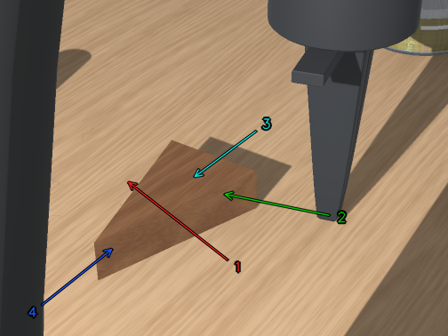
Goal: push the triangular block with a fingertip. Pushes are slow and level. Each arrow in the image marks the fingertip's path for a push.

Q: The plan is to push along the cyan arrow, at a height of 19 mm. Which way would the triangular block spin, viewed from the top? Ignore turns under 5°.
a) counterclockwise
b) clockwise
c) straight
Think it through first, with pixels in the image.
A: The push goes from (256, 131) to (195, 176).
In the image, it goes mostly left.
The center of mass is at (177, 200). Projected to the push's height, it's at (176, 189).
The push's line passes through the center of mass.
Pushing left, through the center of mass, slides it with almost no turn.
Answer: c
